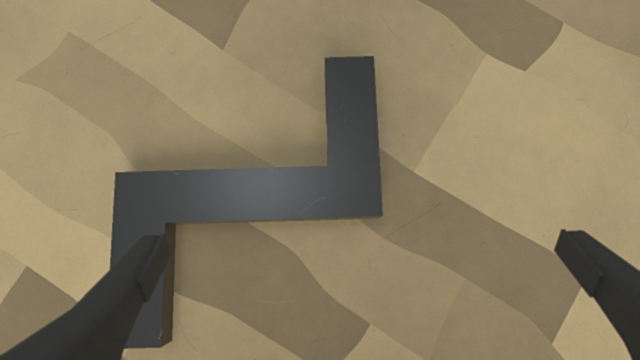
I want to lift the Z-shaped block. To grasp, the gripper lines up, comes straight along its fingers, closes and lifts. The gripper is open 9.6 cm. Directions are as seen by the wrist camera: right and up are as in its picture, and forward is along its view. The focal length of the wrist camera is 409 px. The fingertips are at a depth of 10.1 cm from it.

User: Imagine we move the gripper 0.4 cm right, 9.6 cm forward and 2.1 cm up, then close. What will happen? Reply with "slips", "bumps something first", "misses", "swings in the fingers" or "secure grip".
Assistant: bumps something first
